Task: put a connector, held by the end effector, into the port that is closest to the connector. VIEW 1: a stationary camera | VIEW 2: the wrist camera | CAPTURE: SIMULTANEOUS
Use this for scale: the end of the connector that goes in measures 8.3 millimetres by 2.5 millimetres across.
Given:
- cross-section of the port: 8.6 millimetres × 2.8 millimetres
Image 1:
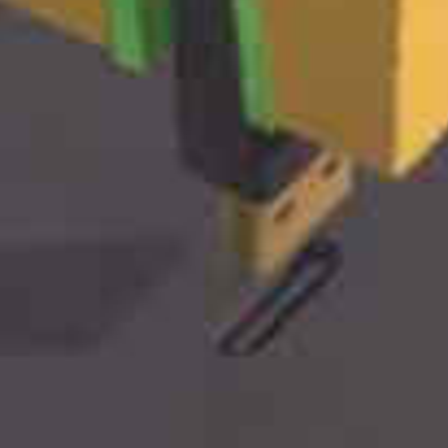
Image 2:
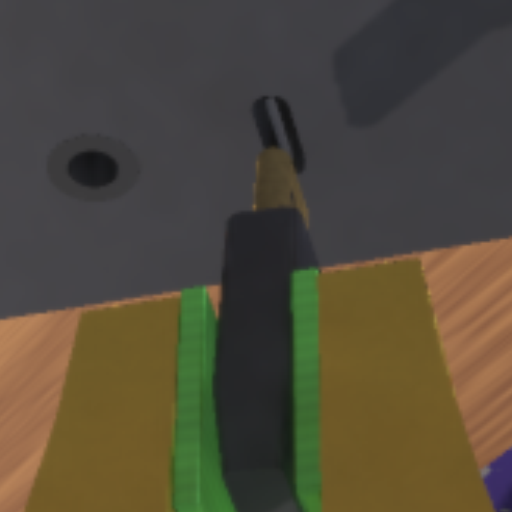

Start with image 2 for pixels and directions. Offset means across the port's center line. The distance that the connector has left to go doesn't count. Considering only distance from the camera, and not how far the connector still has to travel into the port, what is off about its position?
It is too far from the camera
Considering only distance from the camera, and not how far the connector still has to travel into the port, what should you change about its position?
Move it closer to the camera
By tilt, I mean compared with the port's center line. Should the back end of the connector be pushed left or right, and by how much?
Right, 3°
